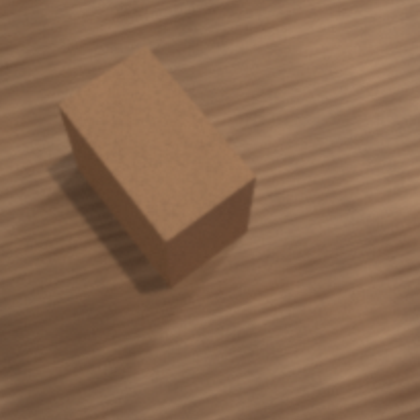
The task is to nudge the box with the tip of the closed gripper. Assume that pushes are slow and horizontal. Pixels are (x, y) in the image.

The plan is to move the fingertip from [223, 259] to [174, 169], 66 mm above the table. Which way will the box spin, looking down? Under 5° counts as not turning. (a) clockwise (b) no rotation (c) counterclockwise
b
